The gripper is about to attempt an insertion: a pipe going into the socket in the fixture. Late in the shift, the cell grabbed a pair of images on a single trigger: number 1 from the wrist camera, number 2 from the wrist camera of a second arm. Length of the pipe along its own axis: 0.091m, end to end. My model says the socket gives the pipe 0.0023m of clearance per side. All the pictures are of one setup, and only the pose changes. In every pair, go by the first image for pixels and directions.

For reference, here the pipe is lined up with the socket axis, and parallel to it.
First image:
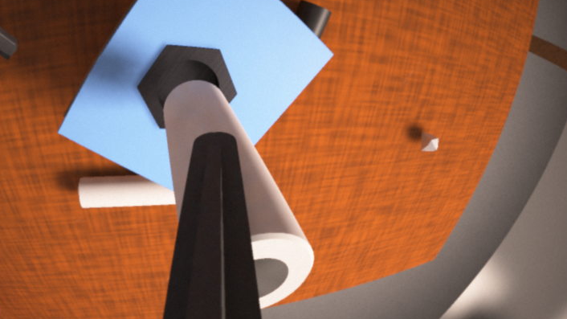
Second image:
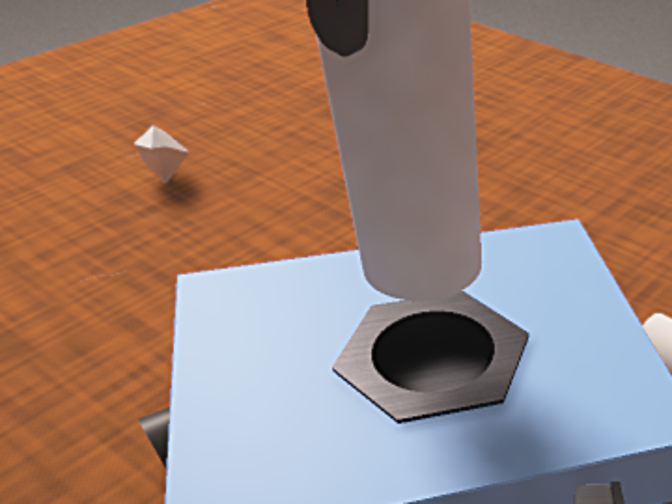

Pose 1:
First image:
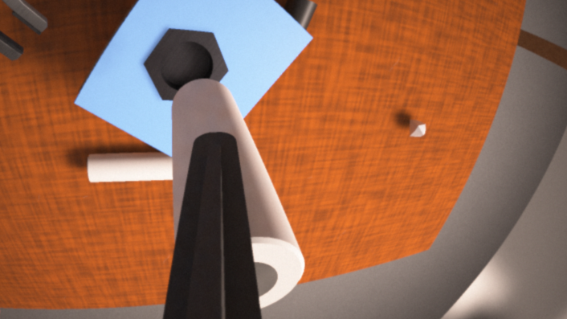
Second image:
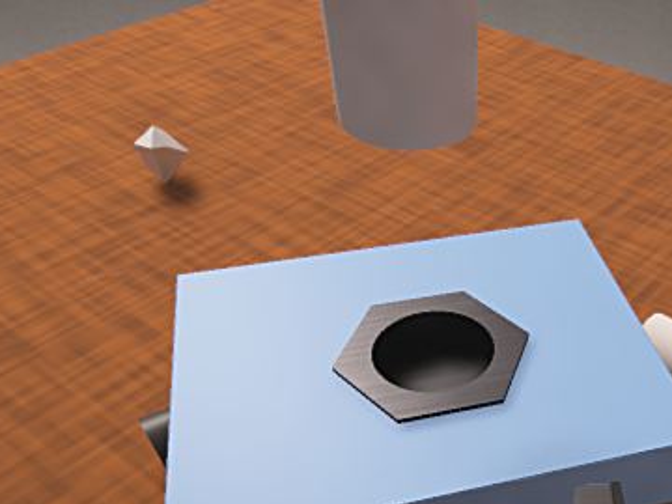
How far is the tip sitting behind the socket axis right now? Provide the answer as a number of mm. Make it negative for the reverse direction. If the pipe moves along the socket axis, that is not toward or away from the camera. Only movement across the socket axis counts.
2.7
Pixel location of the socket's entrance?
[186, 67]
